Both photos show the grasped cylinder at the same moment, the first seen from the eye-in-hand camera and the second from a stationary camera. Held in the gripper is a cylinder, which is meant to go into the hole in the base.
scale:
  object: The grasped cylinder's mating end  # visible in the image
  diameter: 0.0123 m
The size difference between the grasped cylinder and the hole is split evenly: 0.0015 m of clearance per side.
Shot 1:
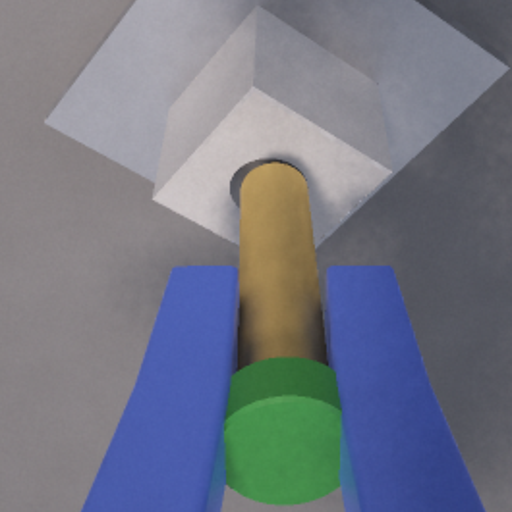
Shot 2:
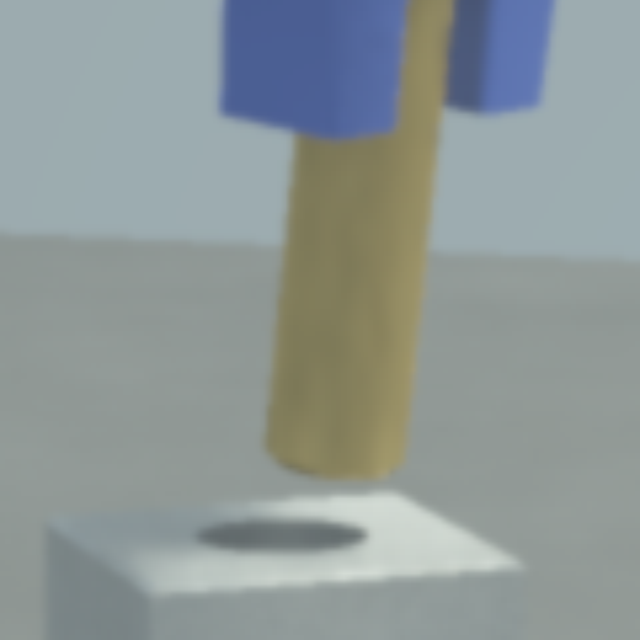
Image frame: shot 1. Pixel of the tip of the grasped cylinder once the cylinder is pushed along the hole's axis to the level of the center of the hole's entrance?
[274, 163]
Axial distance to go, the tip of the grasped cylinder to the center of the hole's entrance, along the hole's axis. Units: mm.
7.4 mm
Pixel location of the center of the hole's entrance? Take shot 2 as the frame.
[282, 535]
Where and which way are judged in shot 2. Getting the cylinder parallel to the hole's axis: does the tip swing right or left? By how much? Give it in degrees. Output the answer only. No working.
Right, 6.0°
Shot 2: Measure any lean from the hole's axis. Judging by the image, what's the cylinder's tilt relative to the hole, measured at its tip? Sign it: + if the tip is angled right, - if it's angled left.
-6.0°
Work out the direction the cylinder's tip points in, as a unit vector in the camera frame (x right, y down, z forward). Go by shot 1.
[-0.04, -0.40, 0.91]
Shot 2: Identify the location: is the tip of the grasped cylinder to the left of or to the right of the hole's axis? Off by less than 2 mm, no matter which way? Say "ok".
Right
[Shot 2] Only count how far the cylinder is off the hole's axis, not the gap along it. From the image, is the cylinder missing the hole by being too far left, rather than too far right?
No
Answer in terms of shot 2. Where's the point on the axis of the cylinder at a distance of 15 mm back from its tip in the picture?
[350, 298]
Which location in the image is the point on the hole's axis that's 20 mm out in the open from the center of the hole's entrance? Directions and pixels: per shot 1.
[267, 264]
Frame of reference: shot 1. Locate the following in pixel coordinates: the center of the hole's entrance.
[268, 188]
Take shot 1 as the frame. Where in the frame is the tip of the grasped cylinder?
[274, 189]
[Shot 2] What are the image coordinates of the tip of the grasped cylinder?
[333, 462]
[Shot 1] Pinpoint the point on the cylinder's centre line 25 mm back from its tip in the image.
[278, 275]
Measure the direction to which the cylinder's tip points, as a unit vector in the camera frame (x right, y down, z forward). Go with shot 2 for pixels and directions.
[-0.15, 0.94, 0.29]
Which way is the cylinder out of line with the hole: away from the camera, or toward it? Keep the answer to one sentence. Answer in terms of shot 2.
It is out of line toward the camera.
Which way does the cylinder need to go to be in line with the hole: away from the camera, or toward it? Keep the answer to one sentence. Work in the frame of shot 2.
It needs to go away from the camera.
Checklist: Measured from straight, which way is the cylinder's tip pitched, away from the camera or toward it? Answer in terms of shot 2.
The tip is pitched 6.6° away from the camera.
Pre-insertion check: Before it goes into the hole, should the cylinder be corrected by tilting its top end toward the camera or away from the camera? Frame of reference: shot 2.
Its top end should be tilted 6.6° away from the camera.
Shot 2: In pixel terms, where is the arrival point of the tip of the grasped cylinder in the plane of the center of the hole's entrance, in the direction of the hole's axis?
[334, 545]
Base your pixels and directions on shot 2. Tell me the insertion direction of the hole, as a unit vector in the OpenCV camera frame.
[-0.03, 0.98, 0.20]
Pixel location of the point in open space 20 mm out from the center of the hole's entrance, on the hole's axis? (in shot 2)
[279, 313]
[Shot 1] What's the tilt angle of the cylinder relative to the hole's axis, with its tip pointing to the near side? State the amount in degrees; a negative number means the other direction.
-8.8
